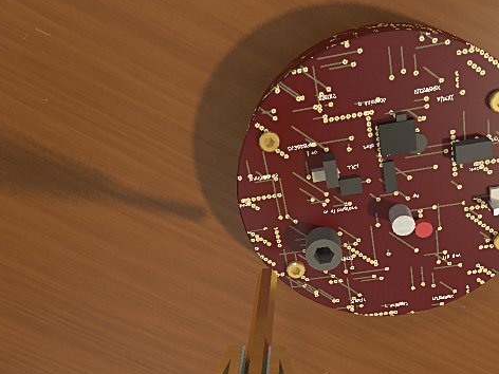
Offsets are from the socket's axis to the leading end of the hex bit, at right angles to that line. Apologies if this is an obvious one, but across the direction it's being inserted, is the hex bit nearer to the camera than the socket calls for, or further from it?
further

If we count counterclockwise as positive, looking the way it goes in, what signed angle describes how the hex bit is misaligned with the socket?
-9.3°

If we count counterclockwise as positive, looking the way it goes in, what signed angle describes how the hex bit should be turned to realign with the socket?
9.3°

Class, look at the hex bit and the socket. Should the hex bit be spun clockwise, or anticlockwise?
anticlockwise

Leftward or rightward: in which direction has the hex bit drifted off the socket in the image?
Leftward
